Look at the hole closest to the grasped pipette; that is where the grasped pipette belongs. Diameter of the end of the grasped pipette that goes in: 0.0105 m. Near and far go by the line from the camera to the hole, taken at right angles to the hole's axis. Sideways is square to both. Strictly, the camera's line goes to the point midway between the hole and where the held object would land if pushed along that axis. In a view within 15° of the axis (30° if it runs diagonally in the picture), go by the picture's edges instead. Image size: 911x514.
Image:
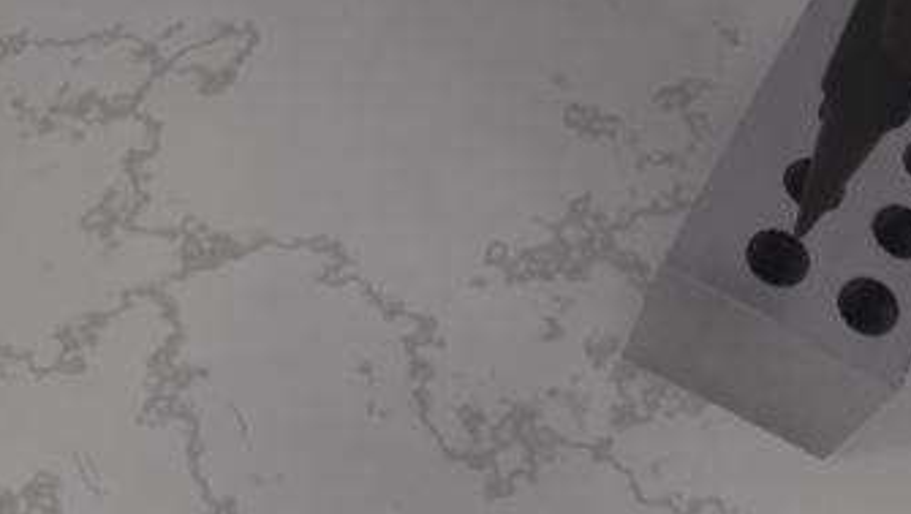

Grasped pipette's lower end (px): x=799, y=233
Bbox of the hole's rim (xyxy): [745, 228, 810, 287]
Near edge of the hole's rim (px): x=762, y=281
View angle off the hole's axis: 32°
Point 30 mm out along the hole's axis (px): x=834, y=170
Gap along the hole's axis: 11 mm
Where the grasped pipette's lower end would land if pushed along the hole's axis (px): x=780, y=263
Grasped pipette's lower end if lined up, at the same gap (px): x=797, y=227
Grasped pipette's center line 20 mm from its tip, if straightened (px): x=839, y=172
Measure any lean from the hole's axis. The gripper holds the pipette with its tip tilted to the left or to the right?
The tip is tilted to the right.
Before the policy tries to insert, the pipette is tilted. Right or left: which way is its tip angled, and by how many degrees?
Right, 4 degrees
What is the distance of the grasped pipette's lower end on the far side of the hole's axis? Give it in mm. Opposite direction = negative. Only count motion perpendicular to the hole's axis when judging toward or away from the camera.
-1
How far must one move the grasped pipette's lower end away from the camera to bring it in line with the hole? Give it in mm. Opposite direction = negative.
1
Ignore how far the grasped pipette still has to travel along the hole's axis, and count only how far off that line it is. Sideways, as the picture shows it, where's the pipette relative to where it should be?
Too far right
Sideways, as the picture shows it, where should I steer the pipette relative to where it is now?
Further left
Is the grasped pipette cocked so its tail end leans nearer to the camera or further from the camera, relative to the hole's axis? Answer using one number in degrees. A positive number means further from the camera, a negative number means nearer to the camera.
4
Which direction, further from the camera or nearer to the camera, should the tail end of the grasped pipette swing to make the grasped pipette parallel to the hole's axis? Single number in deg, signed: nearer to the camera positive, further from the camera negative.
4
